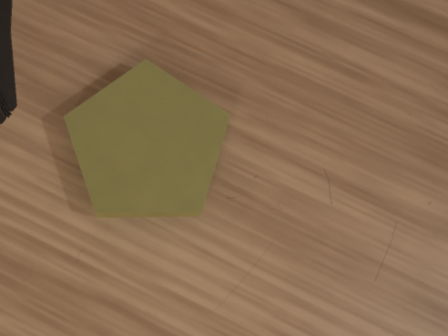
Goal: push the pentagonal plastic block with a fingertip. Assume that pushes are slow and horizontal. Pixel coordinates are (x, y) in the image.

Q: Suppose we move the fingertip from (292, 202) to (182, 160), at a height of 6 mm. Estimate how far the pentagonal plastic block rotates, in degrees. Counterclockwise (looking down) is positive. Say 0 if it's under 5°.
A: 0
